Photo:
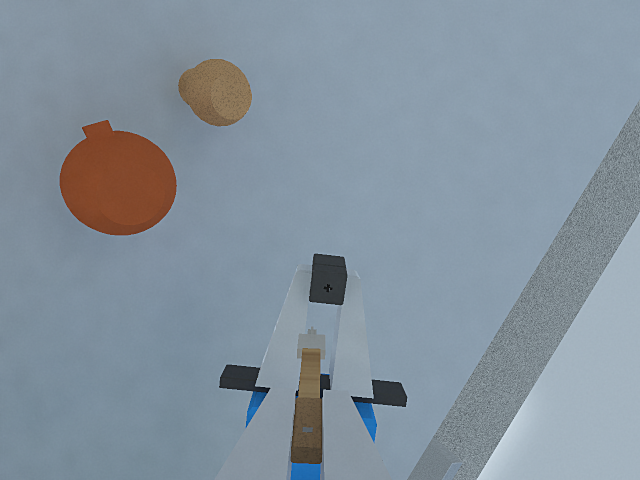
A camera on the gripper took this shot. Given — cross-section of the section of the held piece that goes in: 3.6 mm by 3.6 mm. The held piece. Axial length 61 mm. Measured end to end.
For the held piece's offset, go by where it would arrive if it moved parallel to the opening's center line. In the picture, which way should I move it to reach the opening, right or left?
right
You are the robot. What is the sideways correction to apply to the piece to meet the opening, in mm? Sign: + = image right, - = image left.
+6.5 mm
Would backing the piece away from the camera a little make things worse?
Yes
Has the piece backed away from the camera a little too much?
Yes
